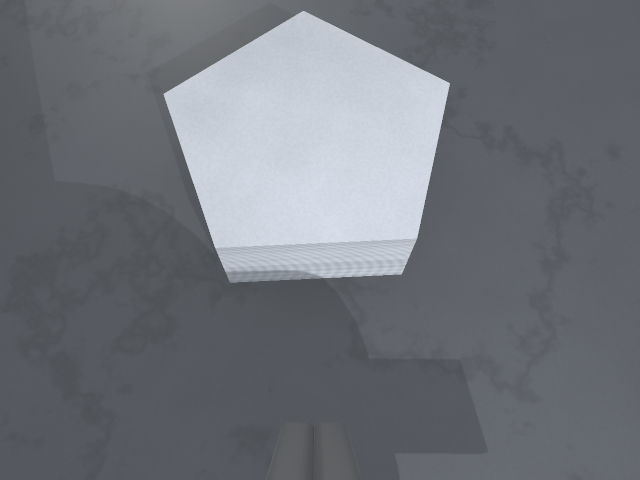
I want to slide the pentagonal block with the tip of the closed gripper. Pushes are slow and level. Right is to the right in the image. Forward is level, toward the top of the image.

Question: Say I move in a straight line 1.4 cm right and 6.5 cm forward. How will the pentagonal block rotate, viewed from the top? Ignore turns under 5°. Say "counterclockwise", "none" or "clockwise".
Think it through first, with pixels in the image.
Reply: The push goes from (314, 436) to (371, 166).
In the image, it goes mostly up.
The center of mass is at (310, 153).
The push's line passes right of the center of mass.
Pushing up, right of the center of mass, turns it counterclockwise.
Answer: counterclockwise

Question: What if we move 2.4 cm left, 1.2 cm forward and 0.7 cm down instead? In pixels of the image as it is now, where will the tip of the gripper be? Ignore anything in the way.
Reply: (207, 384)

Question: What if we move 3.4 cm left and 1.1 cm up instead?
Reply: (130, 432)
